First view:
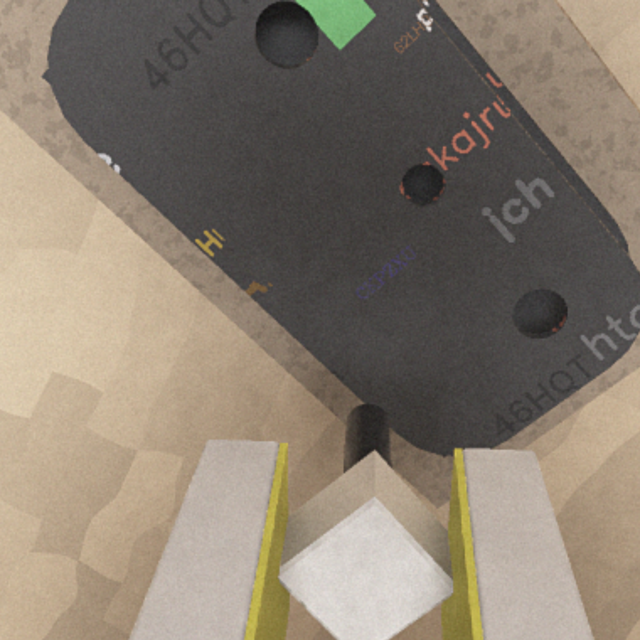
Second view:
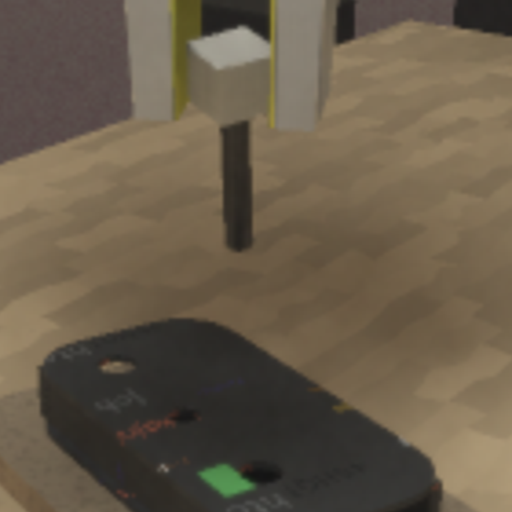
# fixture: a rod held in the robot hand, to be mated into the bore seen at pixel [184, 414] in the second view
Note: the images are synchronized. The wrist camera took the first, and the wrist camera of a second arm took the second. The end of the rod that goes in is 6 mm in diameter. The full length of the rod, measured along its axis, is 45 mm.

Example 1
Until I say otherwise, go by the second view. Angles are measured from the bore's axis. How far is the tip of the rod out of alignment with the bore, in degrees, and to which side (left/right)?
3 degrees, right

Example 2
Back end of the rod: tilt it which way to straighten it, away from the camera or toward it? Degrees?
Away from the camera, 11°

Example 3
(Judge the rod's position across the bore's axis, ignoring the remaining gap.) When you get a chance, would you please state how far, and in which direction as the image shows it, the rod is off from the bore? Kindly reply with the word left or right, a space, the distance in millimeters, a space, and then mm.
right 11.3 mm

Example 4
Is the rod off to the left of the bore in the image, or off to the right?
It's off to the right.

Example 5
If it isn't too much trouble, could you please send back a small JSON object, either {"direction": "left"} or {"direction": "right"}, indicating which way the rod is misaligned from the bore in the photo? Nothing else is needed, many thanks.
{"direction": "right"}

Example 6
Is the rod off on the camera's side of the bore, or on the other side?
the other side

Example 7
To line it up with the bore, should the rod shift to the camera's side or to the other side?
the camera's side

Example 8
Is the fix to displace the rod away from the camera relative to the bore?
No
